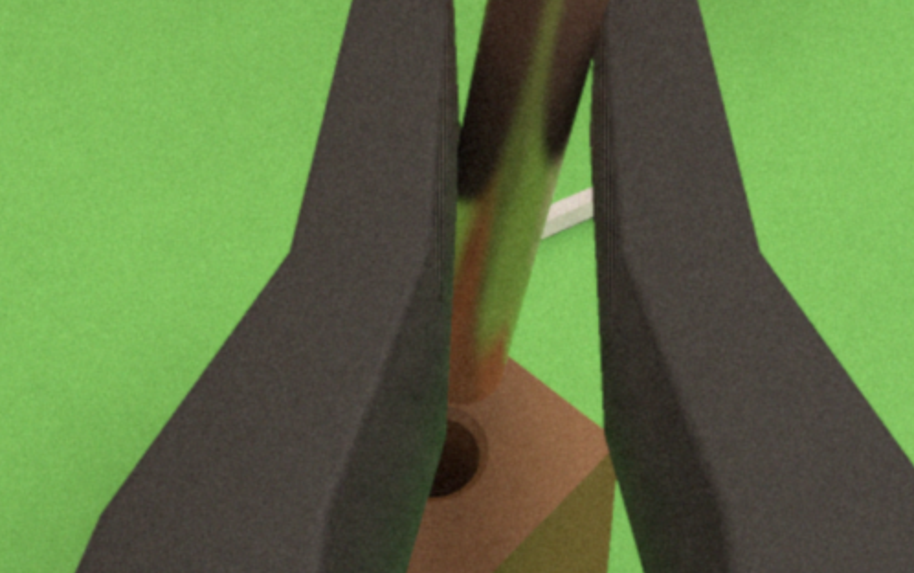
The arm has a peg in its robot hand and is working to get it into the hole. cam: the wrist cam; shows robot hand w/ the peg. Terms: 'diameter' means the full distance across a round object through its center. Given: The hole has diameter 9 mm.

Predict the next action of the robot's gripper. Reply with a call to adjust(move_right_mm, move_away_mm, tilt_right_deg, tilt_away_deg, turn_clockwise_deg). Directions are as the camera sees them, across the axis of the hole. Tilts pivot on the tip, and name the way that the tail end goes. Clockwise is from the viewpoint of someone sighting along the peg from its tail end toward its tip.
adjust(-3.0, -4.4, -10, 2, 0)
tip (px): [459, 365]
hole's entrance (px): [434, 451]
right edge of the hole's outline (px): [479, 447]
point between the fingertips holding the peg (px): [524, 48]
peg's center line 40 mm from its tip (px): [528, 78]
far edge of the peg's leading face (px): [456, 328]
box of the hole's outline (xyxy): [390, 413, 479, 492]
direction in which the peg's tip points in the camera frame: [-0.17, 0.70, 0.69]
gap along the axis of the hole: 8.1 mm
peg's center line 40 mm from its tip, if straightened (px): [441, 68]
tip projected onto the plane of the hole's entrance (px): [461, 411]
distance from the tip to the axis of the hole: 5.3 mm
